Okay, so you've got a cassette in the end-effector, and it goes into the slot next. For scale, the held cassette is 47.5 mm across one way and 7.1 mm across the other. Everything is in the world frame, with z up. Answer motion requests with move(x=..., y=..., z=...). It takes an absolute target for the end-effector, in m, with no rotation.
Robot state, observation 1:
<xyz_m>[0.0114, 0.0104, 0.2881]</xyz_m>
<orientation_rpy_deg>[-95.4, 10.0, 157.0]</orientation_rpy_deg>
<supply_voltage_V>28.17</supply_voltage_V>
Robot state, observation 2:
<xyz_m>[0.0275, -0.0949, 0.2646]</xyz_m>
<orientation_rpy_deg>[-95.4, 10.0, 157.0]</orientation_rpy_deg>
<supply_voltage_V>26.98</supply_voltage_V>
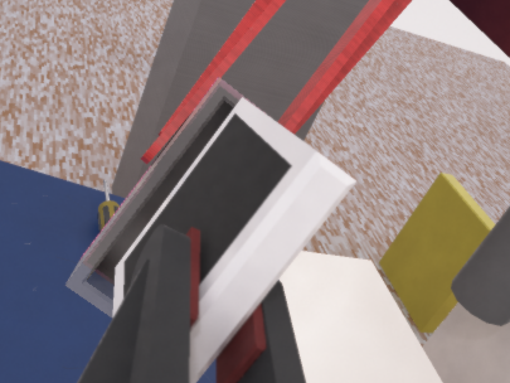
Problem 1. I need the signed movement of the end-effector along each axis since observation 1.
[0.0161, -0.1053, -0.0235]
